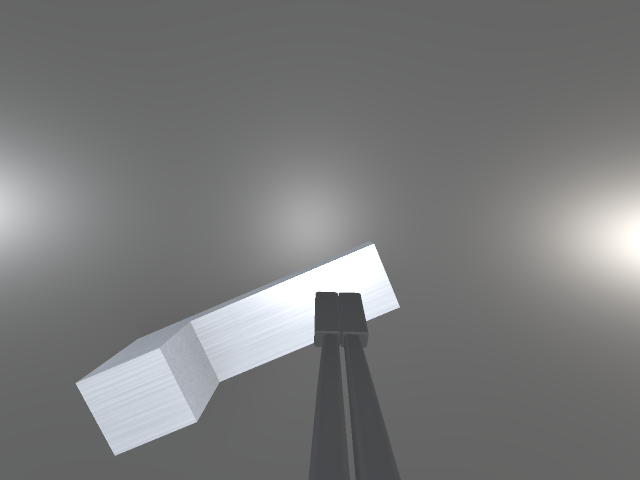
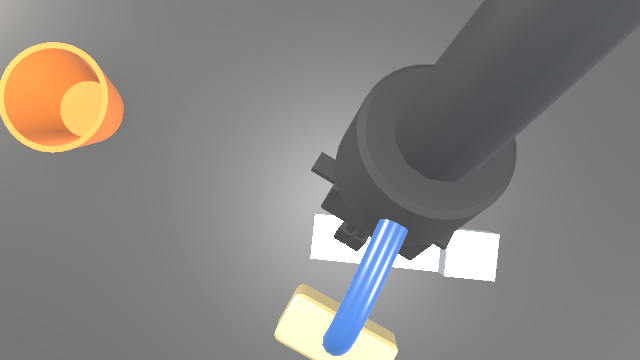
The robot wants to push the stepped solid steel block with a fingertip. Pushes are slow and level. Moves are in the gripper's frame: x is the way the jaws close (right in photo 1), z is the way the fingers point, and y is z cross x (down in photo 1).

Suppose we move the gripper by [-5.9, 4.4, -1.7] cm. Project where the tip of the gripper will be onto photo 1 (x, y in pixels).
[196, 401]

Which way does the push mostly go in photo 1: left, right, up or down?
left

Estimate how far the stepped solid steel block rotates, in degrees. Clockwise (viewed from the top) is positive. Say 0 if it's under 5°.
14
